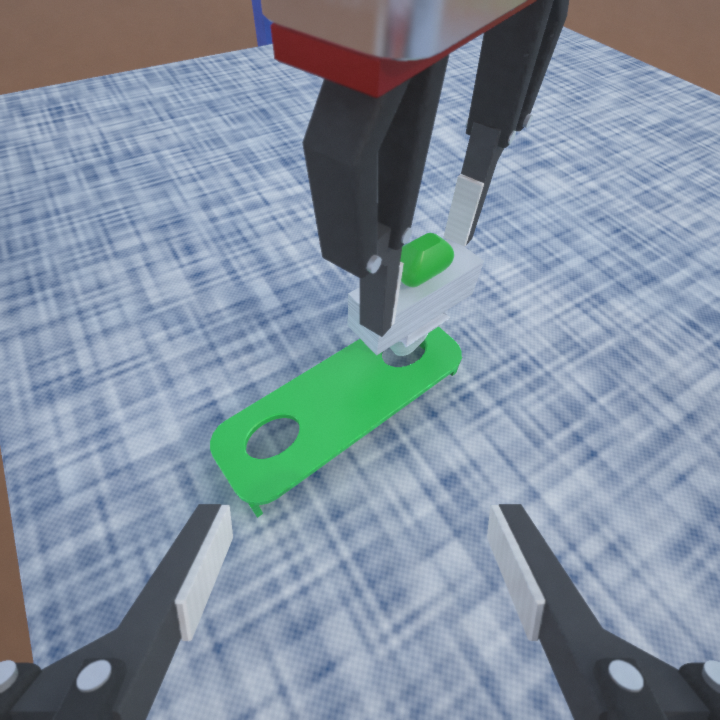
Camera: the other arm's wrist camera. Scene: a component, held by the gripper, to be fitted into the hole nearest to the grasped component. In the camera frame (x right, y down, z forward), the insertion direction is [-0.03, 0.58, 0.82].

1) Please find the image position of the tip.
(404, 347)
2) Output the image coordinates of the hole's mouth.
(404, 349)
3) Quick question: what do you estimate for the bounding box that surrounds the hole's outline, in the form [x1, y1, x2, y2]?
[381, 333, 426, 366]
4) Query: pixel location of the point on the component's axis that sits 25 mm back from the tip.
(411, 314)
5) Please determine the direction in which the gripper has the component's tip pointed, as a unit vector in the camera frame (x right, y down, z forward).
[-0.03, 0.58, 0.82]
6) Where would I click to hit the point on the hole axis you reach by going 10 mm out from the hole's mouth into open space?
(406, 337)
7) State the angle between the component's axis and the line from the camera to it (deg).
38°
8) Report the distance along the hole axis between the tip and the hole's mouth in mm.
1 mm
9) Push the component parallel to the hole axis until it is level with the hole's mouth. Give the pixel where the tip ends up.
(404, 349)
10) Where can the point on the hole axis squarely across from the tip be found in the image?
(404, 347)
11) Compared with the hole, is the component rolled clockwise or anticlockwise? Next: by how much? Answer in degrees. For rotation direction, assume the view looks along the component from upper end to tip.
0°
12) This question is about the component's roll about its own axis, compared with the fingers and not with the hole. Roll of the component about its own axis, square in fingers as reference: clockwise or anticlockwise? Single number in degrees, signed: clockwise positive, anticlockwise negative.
15
